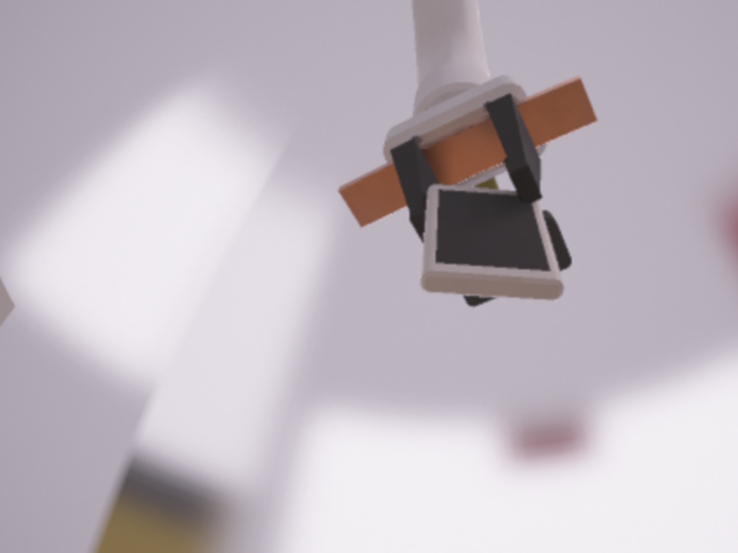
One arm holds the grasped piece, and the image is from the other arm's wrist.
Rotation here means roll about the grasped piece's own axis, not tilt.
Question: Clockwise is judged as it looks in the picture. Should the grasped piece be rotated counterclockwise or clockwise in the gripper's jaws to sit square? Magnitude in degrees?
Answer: counterclockwise, 31°

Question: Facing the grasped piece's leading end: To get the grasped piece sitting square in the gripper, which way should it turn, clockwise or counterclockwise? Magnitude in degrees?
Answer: counterclockwise, 31°

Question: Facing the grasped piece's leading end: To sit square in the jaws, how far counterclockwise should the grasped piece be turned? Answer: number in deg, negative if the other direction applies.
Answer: 31
